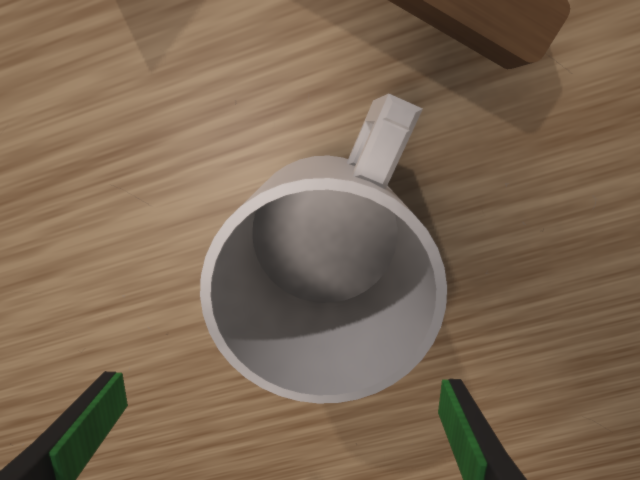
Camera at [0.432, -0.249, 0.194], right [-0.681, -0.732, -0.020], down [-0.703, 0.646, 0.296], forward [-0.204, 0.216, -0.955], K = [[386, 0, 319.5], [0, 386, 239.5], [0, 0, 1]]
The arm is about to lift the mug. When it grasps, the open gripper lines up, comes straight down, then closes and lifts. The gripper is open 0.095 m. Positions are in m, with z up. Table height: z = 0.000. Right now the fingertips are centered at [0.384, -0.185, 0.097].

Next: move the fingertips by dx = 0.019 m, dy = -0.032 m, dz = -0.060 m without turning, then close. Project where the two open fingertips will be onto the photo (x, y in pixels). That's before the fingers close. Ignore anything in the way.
[208, 223] and [432, 227]

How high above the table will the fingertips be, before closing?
0.036 m

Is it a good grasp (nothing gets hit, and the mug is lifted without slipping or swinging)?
Yes

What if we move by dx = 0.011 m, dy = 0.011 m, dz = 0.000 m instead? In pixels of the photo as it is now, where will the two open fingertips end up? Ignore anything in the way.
[75, 385] and [387, 392]
